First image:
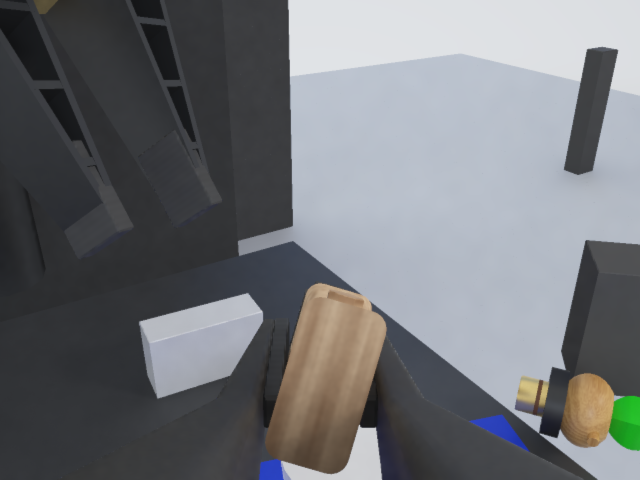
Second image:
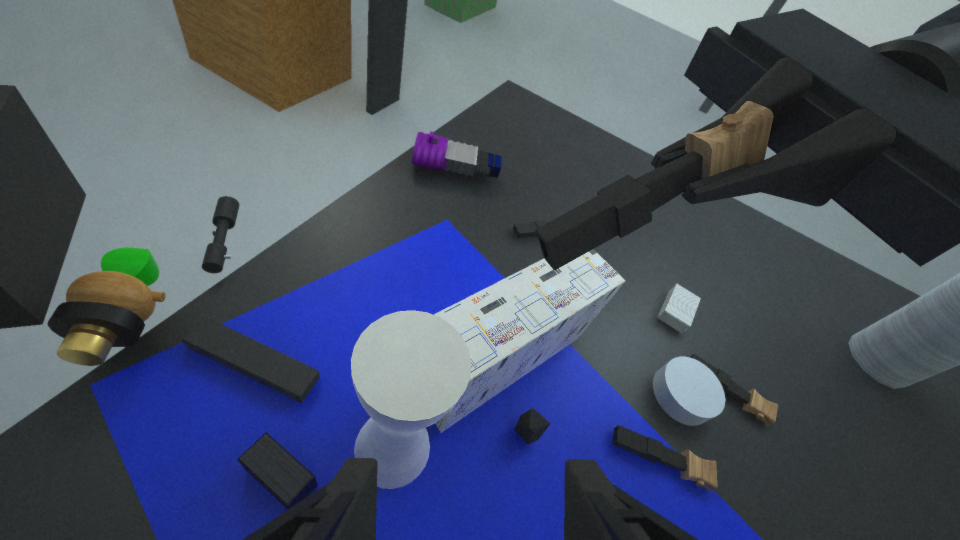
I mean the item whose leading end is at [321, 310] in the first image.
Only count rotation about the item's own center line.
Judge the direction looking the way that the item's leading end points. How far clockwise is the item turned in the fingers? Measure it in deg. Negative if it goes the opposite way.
16
